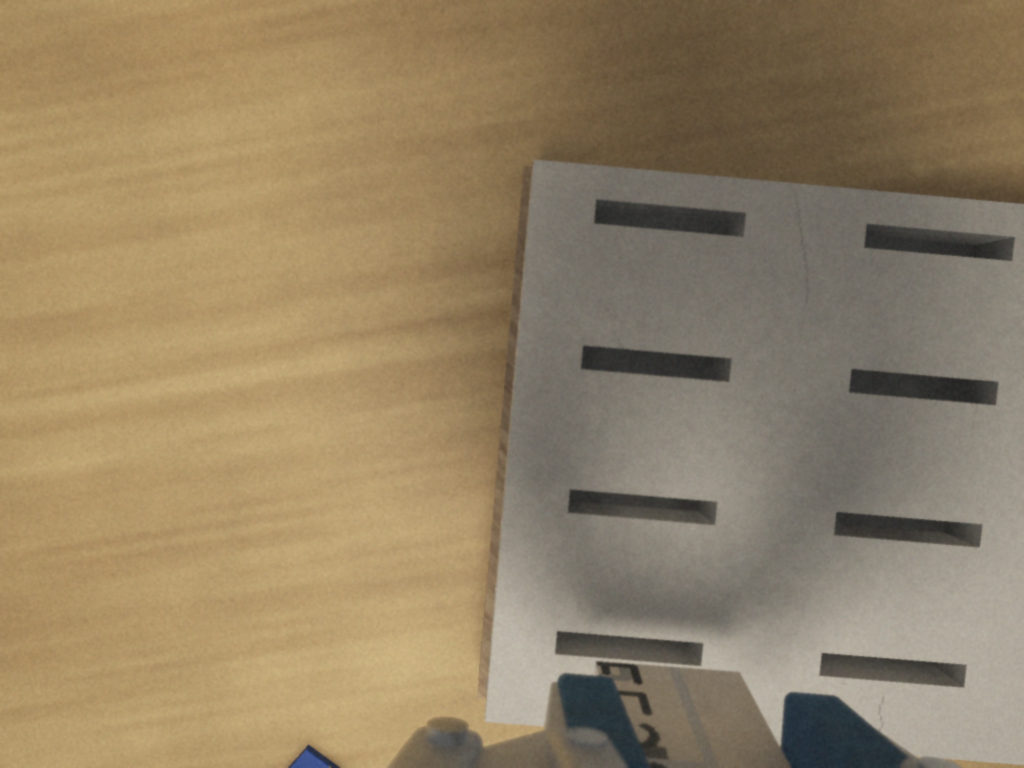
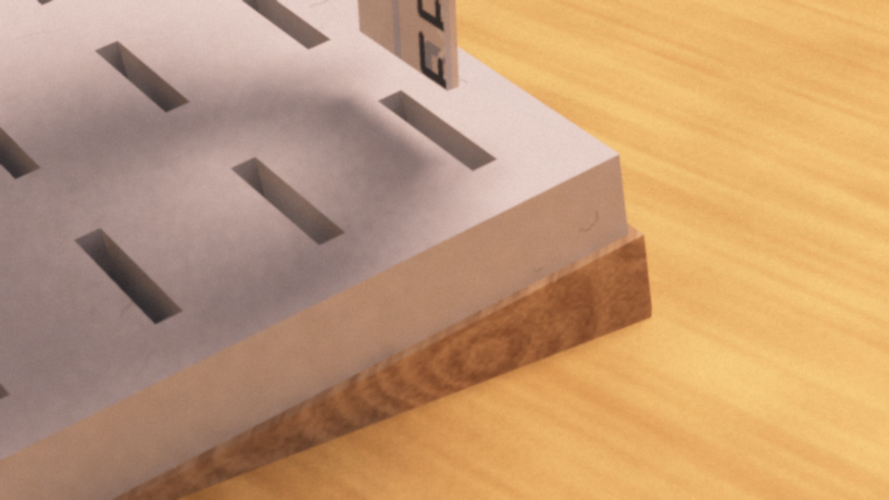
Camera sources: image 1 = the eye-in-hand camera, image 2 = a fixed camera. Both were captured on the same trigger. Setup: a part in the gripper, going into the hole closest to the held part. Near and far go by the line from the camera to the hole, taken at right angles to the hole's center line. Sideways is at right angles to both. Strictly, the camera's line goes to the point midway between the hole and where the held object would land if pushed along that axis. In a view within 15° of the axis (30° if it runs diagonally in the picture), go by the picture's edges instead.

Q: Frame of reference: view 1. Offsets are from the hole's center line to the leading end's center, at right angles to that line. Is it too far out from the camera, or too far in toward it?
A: Too far out from the camera, 2.4 mm.
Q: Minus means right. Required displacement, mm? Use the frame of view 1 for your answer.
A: 4.2 mm
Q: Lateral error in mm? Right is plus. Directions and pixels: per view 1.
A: 4.2 mm
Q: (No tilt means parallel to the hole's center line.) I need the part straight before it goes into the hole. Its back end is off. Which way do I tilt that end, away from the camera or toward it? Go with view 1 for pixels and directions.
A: Toward the camera.
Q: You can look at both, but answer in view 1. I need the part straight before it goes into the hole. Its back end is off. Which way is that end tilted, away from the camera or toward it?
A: Away from the camera.
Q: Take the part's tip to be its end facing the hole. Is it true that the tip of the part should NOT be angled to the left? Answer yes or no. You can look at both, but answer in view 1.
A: no
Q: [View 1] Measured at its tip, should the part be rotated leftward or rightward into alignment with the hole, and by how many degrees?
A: Leftward, 3°
